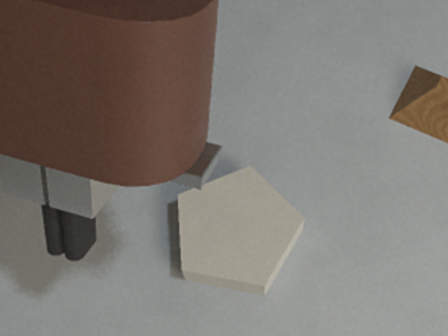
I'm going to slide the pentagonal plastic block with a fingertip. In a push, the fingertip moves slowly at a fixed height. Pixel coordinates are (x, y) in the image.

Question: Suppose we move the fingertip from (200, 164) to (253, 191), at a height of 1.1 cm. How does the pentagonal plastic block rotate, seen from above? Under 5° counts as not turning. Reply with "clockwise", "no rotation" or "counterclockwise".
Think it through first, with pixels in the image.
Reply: In the image, it goes mostly right.
The center of mass is at (236, 231).
The push's line passes above the center of mass.
Pushing right, above the center of mass, turns it clockwise.
Answer: clockwise
